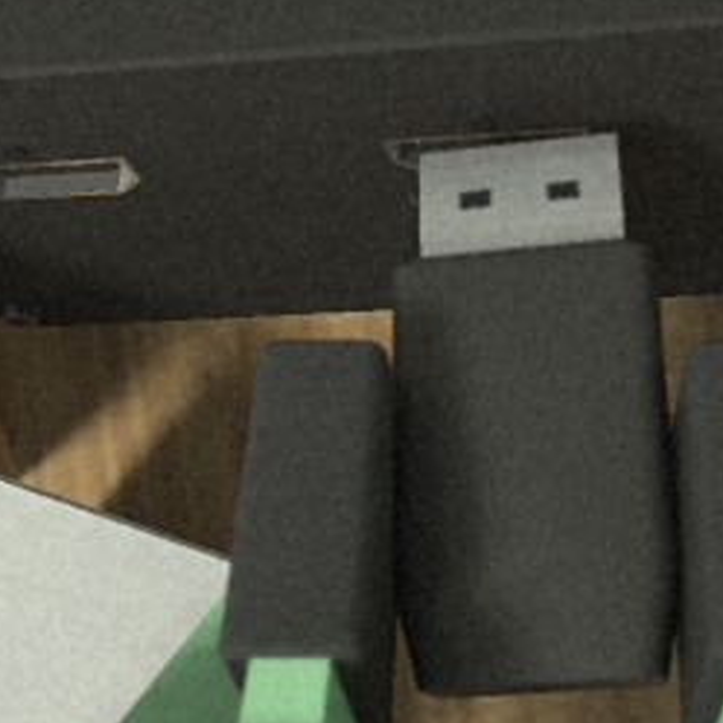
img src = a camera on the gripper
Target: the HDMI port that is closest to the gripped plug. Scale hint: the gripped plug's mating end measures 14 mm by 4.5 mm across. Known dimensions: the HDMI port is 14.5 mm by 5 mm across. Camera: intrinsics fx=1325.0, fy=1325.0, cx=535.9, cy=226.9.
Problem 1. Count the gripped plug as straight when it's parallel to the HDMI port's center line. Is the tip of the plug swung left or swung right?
It's swung left.
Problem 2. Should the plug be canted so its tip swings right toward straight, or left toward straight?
Right
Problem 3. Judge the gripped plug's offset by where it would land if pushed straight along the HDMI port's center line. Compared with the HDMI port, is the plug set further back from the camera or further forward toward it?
Further forward
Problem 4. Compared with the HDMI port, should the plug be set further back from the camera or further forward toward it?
Further back
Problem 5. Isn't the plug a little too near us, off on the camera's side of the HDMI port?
Yes
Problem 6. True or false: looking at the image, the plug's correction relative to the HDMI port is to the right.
False
